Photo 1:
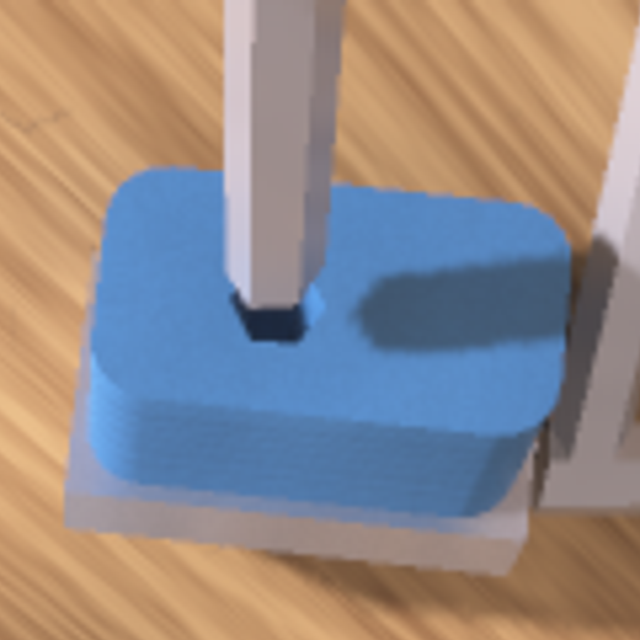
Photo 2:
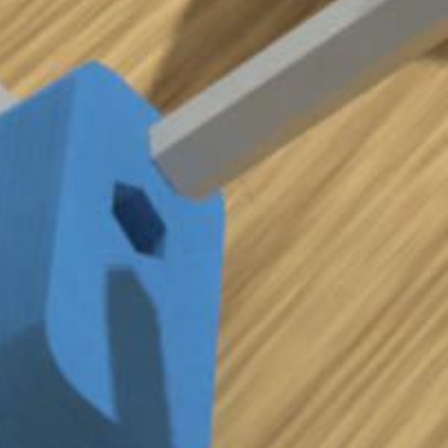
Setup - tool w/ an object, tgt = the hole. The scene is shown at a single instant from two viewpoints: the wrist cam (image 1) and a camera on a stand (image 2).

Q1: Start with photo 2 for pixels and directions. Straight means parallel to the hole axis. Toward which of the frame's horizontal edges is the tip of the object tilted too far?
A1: Toward the bottom edge
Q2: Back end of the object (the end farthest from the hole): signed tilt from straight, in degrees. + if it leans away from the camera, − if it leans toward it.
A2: 7°
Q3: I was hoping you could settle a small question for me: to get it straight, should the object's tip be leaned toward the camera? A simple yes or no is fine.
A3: No
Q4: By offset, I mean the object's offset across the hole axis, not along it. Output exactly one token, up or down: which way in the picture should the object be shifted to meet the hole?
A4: down
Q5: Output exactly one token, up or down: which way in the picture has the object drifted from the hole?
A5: up
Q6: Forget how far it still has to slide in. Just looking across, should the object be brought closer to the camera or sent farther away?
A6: farther away
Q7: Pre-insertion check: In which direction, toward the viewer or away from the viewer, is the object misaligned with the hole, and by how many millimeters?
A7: Toward the viewer, 0.8 mm
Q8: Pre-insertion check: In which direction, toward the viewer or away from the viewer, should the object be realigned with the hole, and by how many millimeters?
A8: Away from the viewer, 0.8 mm
